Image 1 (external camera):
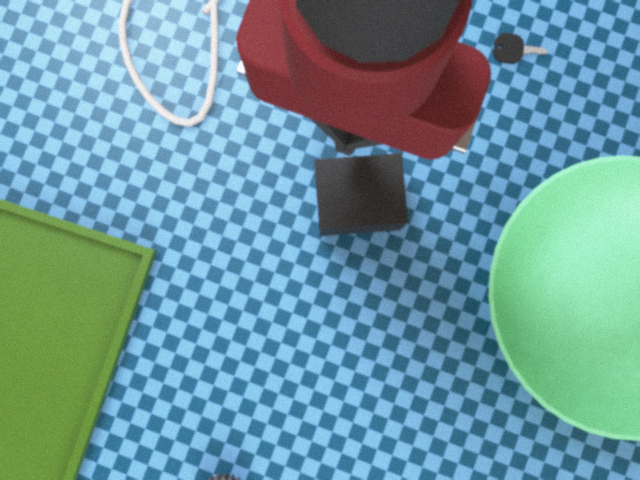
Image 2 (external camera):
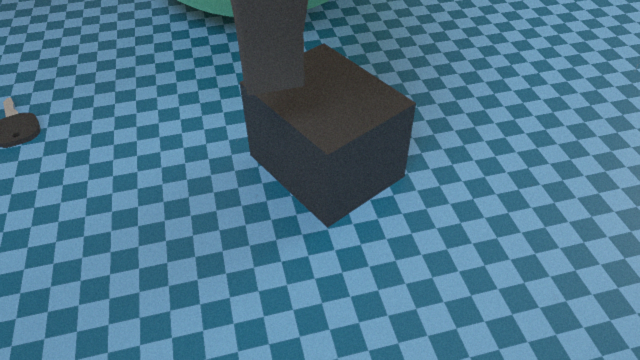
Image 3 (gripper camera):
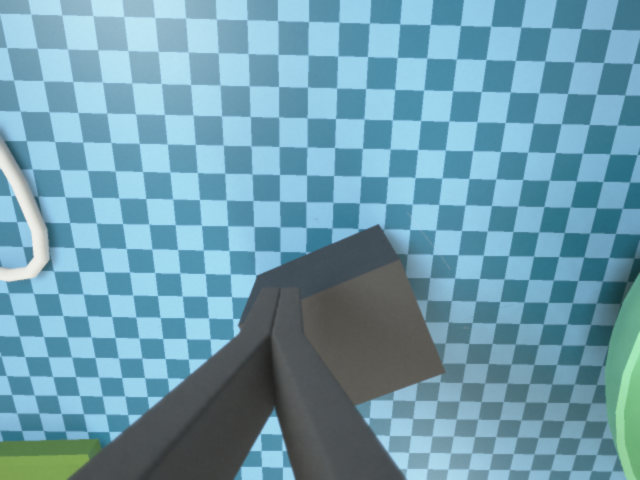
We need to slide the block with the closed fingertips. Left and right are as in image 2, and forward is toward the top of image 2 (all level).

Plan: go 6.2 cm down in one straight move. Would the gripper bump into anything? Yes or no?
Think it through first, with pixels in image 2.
Path of the gripper's tip: (273, 82) to (283, 195)
Height above the table: 6.9 cm to 0.7 cm
After 2.5 cm, a finger hits the block at (303, 127).
Answer: Yes
